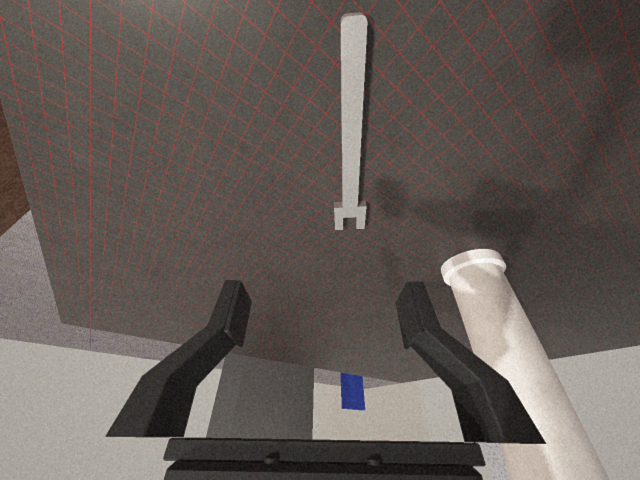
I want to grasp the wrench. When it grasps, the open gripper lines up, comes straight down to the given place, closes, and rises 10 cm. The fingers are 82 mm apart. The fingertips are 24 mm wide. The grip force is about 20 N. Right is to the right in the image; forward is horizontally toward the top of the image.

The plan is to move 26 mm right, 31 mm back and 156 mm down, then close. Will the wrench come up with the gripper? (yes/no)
yes

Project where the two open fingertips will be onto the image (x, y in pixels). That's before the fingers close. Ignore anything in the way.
(309, 169) and (387, 169)
